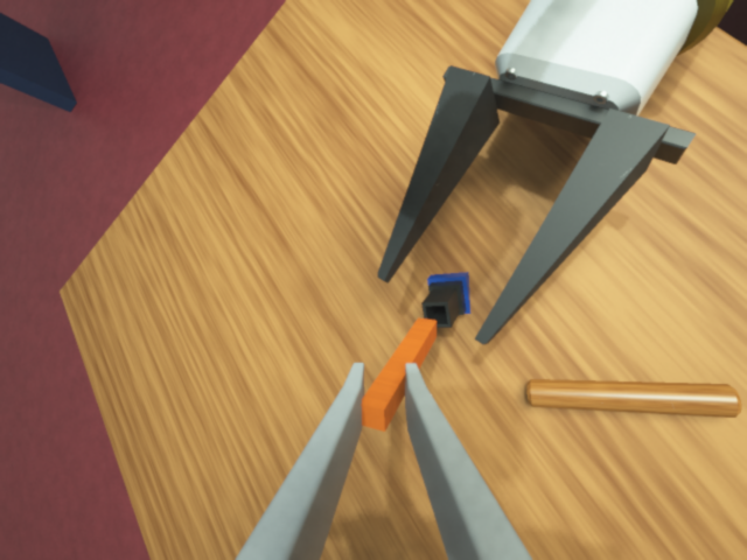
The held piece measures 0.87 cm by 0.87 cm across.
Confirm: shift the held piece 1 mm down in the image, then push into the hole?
No. Tilt the held piece's back end 3° up in the image, pivoting on its leading end. Twist it 10° counterclockwise, as seen from its back end. Then make that move, and push it straight in.
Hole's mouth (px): (436, 315)
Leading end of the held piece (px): (427, 327)
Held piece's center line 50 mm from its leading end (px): (386, 394)
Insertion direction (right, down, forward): [0.38, -0.31, 0.87]
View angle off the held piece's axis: 33°
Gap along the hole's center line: 16 mm
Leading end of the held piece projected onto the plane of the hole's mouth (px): (436, 313)
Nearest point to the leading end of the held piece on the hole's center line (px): (427, 329)
